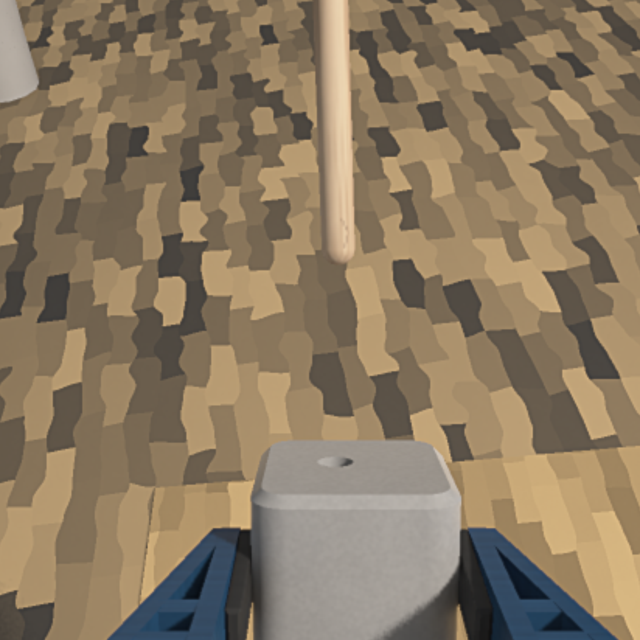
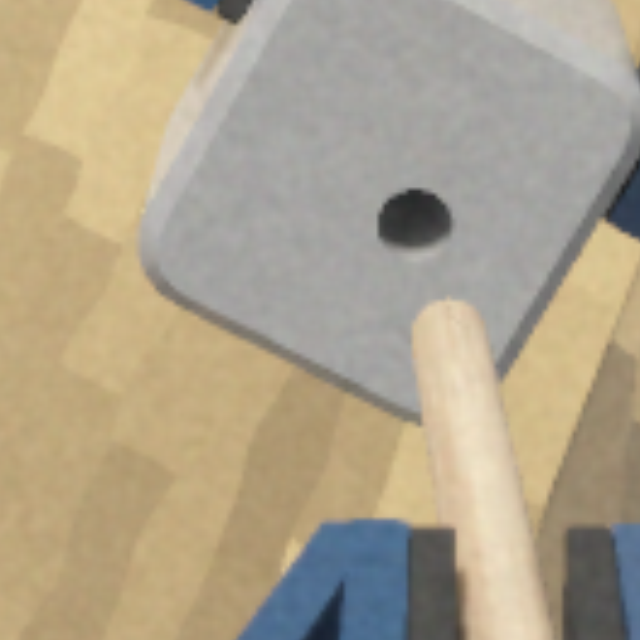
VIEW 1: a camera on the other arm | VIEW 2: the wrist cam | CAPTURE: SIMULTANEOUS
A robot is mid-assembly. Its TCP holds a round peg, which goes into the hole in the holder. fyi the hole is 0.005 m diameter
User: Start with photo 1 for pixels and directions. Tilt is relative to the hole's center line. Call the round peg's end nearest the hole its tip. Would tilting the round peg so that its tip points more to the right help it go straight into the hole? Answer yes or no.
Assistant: no
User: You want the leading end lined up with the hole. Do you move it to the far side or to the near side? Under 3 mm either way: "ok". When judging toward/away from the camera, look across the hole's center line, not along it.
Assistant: Far side
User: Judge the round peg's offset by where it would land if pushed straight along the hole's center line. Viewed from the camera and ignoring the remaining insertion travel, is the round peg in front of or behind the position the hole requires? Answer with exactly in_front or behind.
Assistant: in_front
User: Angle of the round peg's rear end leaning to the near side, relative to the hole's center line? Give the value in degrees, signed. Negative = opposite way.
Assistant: +2
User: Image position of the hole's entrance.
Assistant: (335, 461)
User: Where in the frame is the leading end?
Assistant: (338, 264)
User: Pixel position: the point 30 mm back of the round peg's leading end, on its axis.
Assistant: (330, 16)
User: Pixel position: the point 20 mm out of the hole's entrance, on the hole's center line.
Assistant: (335, 319)
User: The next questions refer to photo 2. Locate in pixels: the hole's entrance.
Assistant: (414, 225)
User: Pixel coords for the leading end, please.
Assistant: (446, 324)
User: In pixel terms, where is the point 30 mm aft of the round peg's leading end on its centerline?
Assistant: (489, 551)
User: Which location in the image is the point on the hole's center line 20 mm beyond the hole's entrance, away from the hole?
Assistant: (417, 334)
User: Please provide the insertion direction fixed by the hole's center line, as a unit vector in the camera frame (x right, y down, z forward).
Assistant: [-0.03, -0.26, 0.96]
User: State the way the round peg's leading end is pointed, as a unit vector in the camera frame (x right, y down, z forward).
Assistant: [-0.07, -0.25, 0.97]
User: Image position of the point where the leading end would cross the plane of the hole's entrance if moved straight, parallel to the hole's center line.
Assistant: (438, 174)
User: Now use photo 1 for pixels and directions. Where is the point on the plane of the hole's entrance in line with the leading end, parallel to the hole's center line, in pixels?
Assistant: (338, 469)
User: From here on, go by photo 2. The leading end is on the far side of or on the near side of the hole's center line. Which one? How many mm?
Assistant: Near side, 3 mm
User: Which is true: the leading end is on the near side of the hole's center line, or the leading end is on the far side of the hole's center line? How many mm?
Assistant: Near side, 3 mm
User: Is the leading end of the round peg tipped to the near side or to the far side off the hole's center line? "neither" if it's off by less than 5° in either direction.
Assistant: neither
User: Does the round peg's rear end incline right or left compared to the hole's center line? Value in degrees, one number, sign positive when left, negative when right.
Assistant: -3
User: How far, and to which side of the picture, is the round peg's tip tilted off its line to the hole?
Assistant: 3° to the left
